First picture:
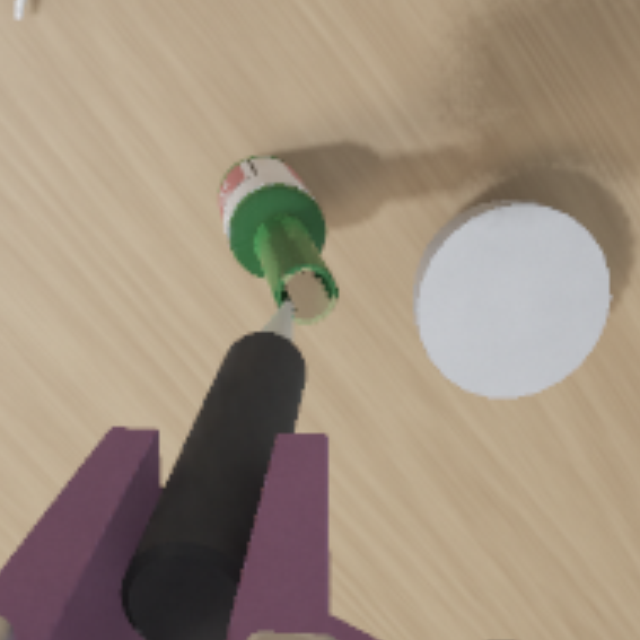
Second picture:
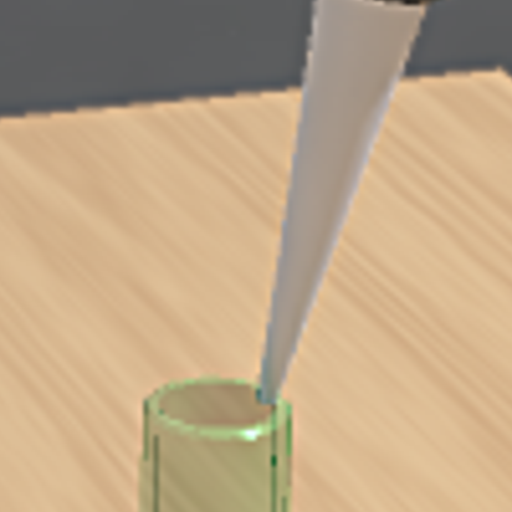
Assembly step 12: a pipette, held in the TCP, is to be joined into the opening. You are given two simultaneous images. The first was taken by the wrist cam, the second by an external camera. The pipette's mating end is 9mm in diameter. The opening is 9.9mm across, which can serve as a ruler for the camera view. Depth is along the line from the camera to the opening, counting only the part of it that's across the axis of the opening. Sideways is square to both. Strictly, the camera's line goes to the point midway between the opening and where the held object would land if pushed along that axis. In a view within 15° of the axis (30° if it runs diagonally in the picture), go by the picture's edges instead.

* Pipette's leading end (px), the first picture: [287, 304]
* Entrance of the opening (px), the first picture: [306, 295]
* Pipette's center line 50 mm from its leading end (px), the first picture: [257, 393]
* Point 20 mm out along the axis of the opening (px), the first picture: [323, 330]
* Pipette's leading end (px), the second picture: [266, 399]
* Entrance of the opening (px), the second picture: [217, 404]
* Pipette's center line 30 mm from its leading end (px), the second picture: [350, 78]
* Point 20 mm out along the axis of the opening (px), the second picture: [223, 176]
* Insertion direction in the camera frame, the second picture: [-0.05, 0.89, 0.45]
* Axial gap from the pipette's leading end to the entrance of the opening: 0.4 mm
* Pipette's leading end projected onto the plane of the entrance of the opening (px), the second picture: [266, 403]
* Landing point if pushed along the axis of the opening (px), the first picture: [287, 304]

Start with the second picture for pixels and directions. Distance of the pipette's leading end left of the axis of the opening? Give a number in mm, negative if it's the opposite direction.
-4.1

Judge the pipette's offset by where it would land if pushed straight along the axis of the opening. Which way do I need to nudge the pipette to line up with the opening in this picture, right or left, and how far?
Left, 4.1 mm

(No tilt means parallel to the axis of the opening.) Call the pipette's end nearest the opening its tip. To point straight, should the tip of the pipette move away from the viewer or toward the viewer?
toward

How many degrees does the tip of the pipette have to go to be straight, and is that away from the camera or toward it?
7°, toward the camera

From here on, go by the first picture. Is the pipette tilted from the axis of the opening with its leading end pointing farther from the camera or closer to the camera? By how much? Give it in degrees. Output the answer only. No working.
Farther, 8°

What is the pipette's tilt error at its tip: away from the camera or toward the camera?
The tip is off by 8° away from the camera.

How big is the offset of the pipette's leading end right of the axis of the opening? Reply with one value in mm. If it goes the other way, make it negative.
-4.1

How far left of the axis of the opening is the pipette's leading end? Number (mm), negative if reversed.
+4.1
